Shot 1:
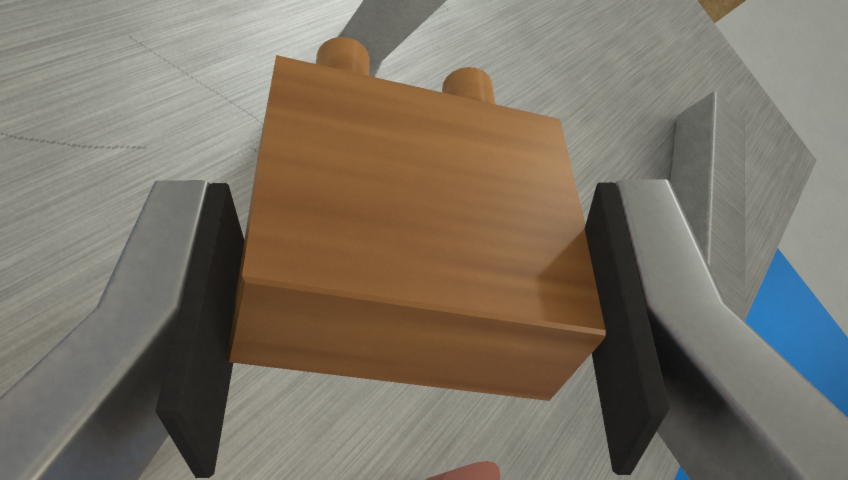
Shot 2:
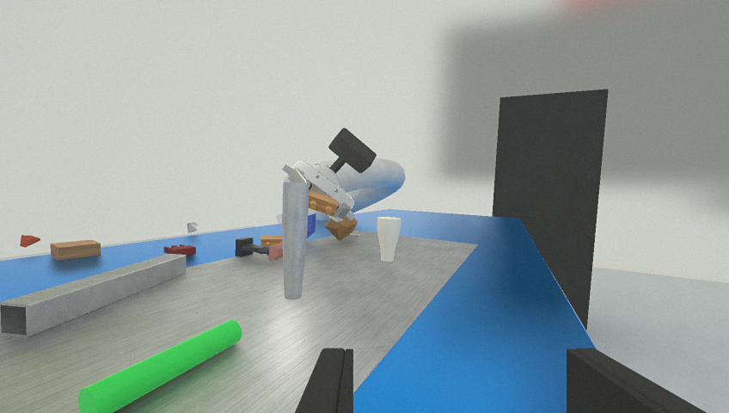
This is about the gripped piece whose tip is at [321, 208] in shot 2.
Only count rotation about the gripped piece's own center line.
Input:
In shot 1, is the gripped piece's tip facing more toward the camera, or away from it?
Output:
away

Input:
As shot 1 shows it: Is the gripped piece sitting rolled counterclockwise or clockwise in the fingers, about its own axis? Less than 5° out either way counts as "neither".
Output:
clockwise
